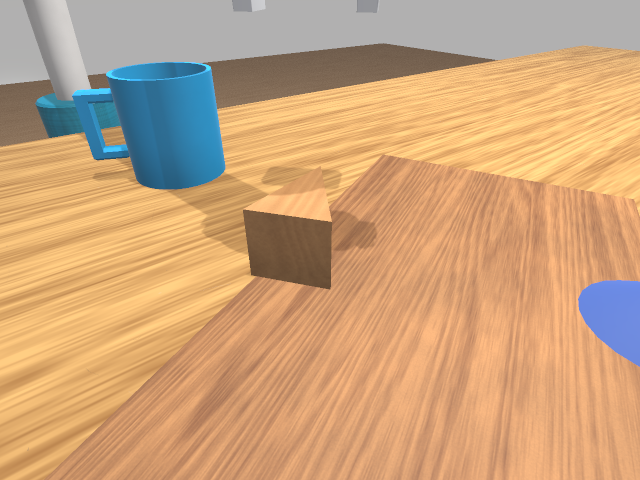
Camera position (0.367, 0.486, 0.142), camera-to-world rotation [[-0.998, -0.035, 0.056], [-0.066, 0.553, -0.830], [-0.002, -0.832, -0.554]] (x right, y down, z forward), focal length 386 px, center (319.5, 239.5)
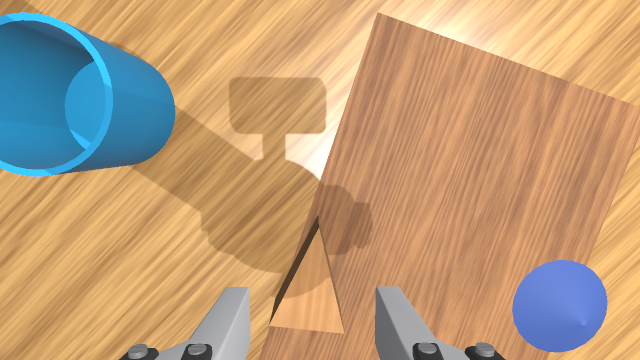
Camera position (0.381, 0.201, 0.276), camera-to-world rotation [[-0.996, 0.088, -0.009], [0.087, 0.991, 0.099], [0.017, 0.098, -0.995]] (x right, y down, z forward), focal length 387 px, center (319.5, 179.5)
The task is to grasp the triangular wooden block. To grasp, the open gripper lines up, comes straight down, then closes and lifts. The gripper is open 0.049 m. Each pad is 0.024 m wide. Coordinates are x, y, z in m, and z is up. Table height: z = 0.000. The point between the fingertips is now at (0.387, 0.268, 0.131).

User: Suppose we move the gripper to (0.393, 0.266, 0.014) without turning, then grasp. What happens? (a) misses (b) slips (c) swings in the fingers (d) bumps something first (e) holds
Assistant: e
